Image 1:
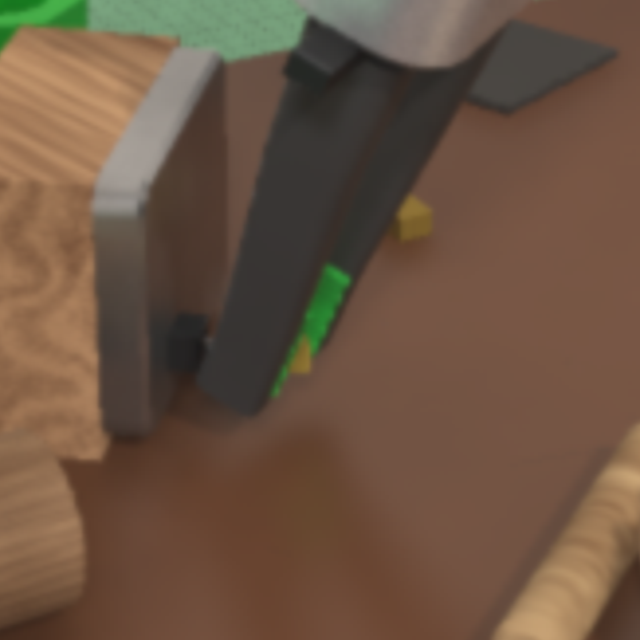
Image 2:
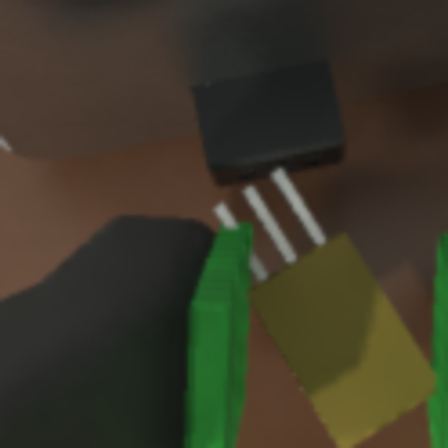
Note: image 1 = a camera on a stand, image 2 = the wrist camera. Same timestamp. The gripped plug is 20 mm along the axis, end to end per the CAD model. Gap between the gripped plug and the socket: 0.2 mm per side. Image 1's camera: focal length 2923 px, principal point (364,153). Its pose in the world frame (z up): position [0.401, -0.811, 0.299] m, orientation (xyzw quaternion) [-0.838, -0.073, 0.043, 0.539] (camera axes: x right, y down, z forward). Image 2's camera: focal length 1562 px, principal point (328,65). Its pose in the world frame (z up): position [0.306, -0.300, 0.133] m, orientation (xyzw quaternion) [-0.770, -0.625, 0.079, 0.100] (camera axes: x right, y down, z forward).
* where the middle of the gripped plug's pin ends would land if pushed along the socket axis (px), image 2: (245,176)
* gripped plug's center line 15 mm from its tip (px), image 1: (280,350)
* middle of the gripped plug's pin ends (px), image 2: (248,191)
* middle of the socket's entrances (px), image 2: (279,167)
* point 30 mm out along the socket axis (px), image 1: (350,356)
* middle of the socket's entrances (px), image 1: (204,343)

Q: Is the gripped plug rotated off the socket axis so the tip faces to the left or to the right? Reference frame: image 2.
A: left

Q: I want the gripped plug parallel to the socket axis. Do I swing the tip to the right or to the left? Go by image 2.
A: right
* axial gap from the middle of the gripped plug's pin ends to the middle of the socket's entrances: 1.2 mm
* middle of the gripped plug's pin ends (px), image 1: (207,354)
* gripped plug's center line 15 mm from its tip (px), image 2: (353,359)
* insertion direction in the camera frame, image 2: [-0.21, -0.95, 0.25]
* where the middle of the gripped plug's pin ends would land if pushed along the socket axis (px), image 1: (201,353)

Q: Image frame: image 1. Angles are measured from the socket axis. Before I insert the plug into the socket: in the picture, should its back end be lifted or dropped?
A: Dropped

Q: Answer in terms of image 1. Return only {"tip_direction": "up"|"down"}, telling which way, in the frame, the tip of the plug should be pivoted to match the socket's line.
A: {"tip_direction": "up"}
